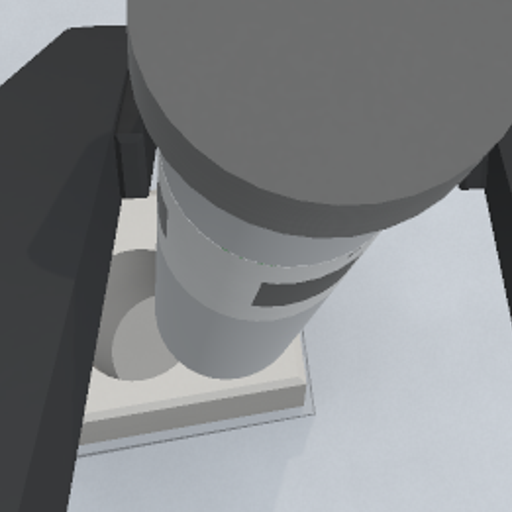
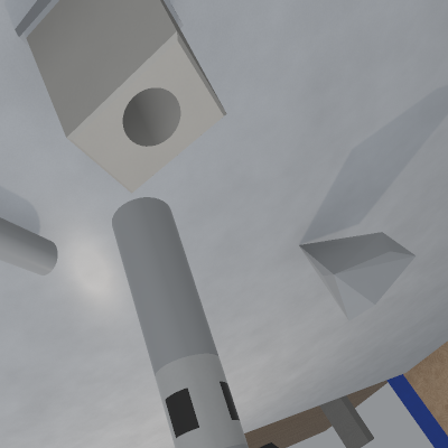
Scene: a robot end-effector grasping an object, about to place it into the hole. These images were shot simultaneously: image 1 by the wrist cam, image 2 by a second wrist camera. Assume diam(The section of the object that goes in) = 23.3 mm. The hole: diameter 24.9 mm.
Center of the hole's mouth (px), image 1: (137, 313)
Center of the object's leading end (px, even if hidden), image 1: (228, 304)
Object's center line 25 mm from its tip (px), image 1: (238, 276)
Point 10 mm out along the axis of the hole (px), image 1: (130, 306)
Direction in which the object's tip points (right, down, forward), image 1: [-0.17, 0.39, 0.90]
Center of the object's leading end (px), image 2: (141, 217)
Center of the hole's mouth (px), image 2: (152, 118)
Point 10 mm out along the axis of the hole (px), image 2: (160, 136)
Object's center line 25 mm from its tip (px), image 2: (158, 274)
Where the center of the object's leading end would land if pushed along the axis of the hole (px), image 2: (106, 137)
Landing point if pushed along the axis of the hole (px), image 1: (238, 337)
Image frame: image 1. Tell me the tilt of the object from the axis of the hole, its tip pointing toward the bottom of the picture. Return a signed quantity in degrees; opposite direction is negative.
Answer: +1
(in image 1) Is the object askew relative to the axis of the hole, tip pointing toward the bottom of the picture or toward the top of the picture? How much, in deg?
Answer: 1° down
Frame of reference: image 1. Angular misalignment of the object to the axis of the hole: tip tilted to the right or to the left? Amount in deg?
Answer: 6° left
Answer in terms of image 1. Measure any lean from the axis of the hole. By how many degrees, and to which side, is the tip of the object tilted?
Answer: 6° to the left
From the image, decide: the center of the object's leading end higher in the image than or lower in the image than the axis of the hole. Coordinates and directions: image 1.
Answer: Lower
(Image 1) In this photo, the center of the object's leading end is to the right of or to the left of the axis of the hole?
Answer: Right
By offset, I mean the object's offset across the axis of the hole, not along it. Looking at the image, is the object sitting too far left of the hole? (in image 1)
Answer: No
